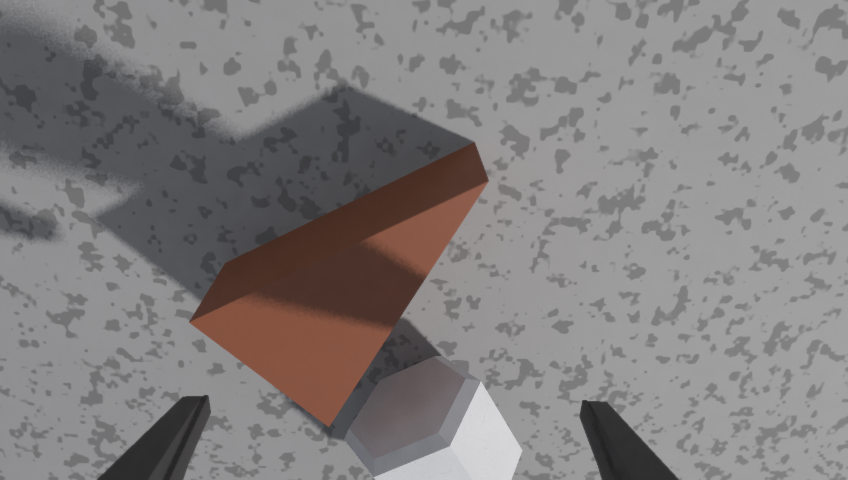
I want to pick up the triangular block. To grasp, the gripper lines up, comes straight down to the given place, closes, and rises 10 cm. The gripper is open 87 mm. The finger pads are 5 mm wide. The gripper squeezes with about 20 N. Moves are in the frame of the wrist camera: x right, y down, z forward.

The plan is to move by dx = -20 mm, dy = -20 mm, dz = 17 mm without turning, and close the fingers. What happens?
It's held firmly, and lifts cleanly.
